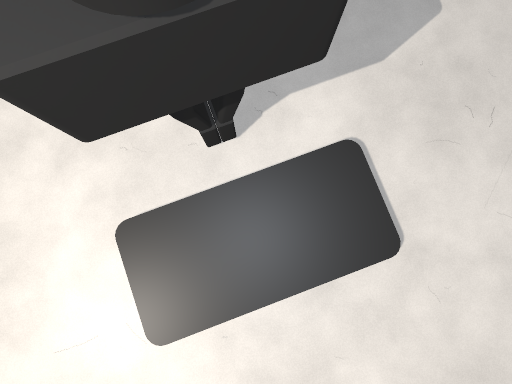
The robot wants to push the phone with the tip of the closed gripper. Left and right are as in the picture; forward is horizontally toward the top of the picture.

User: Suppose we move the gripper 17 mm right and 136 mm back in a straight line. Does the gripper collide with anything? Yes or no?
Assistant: Yes
